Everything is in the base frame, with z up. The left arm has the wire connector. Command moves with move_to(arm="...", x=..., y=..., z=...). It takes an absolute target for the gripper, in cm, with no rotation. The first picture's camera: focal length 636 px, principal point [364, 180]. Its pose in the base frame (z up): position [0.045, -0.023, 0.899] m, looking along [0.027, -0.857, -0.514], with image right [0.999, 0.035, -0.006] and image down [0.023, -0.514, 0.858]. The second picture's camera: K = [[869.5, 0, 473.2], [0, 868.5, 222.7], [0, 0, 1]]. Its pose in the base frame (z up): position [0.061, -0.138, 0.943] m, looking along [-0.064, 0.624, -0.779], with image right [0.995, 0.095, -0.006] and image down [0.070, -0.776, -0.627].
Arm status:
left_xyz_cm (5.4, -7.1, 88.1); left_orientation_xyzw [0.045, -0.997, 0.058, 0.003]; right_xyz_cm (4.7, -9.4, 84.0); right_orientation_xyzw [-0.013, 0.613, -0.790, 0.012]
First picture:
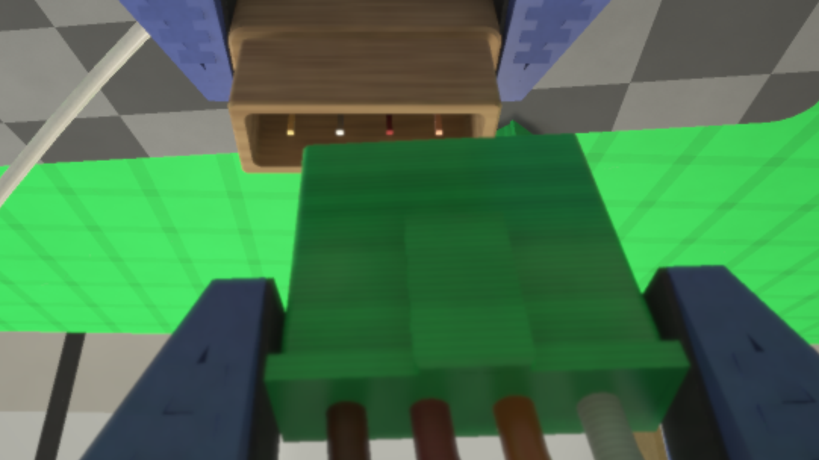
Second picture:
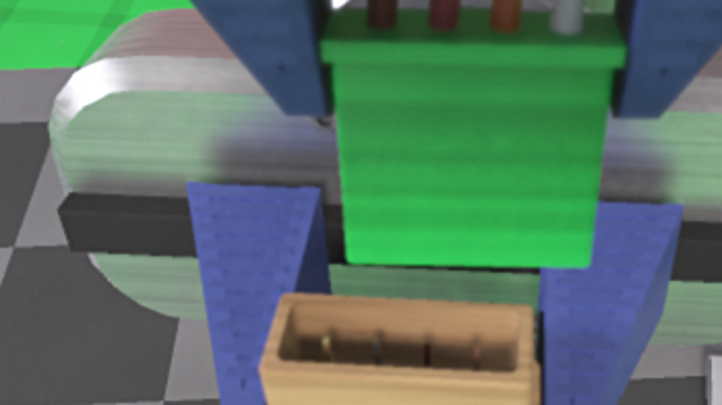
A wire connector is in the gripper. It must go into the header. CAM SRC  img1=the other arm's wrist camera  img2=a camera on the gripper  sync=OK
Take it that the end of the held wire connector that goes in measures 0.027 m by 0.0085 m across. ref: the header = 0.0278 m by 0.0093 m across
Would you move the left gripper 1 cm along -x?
move_to(arm="left", x=4.4, y=-7.1, z=88.1)
